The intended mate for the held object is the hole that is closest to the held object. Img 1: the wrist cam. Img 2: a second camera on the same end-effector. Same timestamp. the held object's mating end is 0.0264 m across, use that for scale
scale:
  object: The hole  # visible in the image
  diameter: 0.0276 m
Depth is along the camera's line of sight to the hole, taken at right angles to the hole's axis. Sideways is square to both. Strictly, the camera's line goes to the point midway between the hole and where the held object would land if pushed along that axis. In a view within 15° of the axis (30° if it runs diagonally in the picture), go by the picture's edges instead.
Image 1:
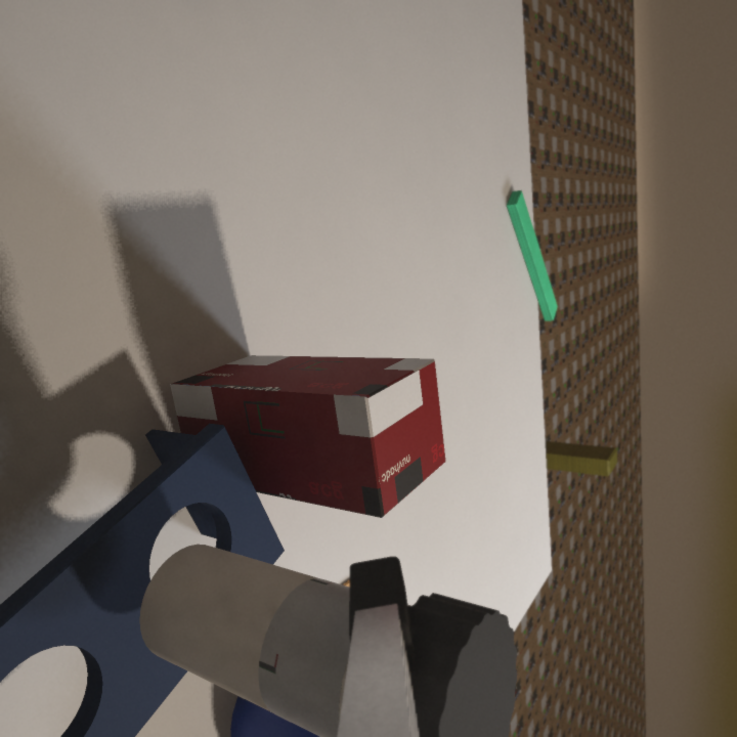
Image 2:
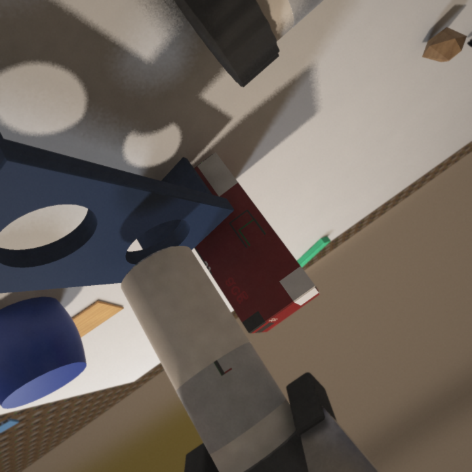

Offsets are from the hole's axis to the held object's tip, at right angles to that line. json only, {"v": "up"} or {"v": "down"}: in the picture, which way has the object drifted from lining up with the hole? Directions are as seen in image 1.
{"v": "down"}
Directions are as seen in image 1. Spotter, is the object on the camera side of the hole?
Yes
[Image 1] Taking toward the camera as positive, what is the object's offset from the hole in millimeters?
9 mm
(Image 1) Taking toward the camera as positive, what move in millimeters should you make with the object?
-9 mm
